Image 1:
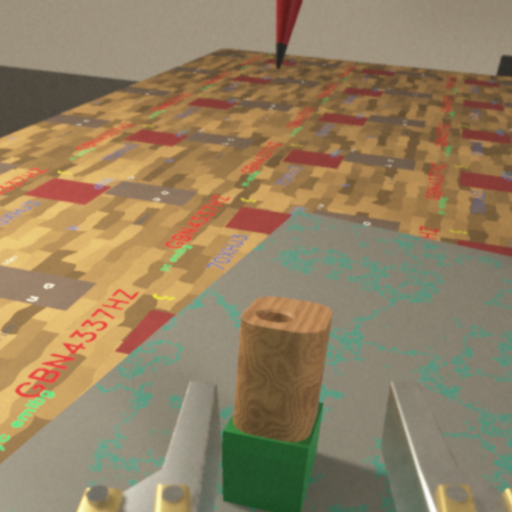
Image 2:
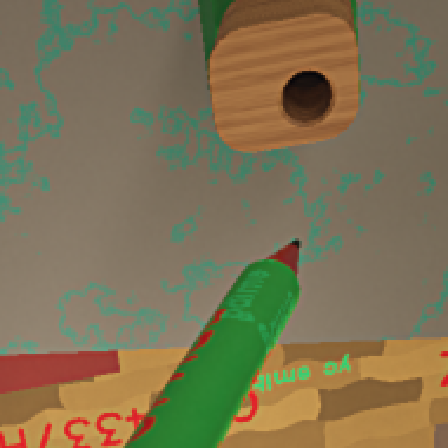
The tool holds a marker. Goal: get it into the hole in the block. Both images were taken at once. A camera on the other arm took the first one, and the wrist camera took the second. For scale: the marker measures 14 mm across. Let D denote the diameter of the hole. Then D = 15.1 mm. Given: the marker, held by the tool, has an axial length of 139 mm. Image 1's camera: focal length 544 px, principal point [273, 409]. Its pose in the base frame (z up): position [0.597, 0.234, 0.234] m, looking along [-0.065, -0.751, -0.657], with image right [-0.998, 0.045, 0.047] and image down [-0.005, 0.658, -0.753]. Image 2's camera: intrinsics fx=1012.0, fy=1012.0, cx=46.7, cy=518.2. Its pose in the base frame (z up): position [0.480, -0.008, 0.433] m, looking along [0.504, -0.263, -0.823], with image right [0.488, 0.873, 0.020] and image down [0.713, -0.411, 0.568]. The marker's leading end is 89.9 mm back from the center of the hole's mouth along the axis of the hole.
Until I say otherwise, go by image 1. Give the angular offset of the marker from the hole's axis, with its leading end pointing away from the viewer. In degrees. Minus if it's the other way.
-11
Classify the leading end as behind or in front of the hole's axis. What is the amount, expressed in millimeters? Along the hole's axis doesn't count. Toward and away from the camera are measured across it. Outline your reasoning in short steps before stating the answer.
Image 1: leading end at [278, 68], hole at [275, 315]
Image 2: leading end at [297, 241], hole at [306, 97]
Let g be the gap along the axis, d the offset away from image 1's camera, and s the offset to the right in image 1
s ≈ -8.3 mm
In image 1 it looks 86.6 mm out along the axis: 0.95 g + 0.31 d + 0.01 s = 86.6
In image 2 it looks -1.7 mm across the axis (right is positive): -0.96 d - 0.29 s = -1.7
Solving: g = 89.8 mm, d = 4.3 mm
Answer: 4.3 mm behind
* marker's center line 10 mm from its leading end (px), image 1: [283, 36]
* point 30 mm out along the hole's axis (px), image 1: [283, 244]
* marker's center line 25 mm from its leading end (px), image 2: [272, 283]
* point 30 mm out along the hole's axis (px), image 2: [306, 127]
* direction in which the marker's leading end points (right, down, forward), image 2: [0.40, -0.56, 0.72]
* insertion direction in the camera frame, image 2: [0.20, -0.60, 0.78]
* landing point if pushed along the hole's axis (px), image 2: [300, 129]
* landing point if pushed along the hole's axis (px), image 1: [256, 310]
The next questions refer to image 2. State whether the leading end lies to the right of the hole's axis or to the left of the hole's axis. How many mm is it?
1.6 mm left
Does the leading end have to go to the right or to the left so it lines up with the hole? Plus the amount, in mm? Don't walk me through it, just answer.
1.6 mm right
